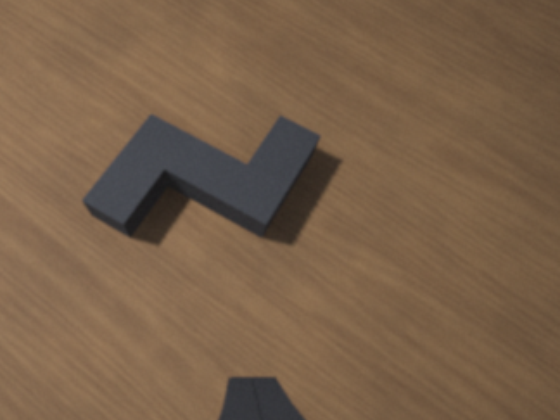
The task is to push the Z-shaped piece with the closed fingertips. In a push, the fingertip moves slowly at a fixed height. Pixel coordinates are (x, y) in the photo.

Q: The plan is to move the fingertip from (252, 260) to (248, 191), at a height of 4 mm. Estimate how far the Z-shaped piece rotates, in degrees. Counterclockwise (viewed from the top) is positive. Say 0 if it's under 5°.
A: 20
